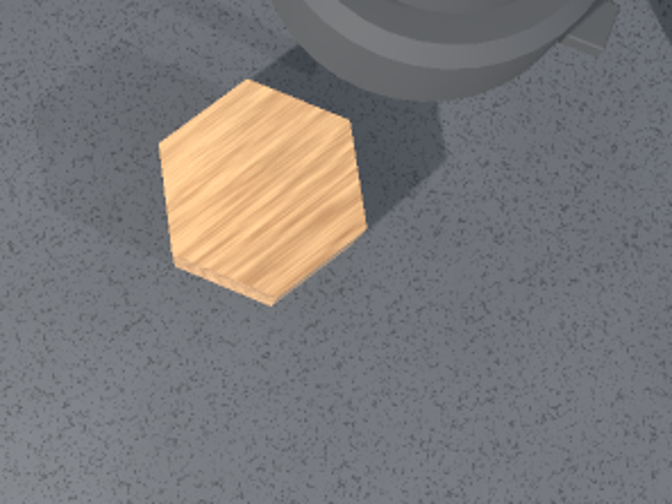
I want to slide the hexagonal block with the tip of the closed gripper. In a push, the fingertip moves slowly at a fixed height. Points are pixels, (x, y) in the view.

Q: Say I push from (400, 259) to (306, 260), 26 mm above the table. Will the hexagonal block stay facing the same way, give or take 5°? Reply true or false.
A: false
